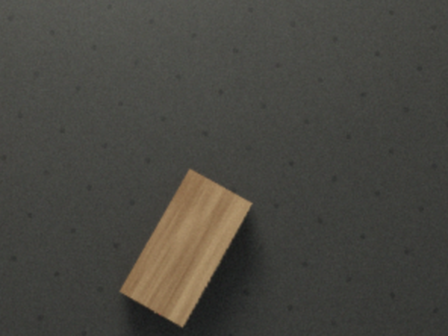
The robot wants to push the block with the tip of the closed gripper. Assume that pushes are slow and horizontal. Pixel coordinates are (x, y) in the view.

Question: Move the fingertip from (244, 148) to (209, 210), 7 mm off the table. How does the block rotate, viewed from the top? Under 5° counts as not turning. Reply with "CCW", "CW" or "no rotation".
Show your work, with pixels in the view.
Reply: In the view, it goes mostly down.
The center of mass is at (186, 249).
The push's line passes through the center of mass.
Pushing down, through the center of mass, slides it with almost no turn.
Answer: no rotation
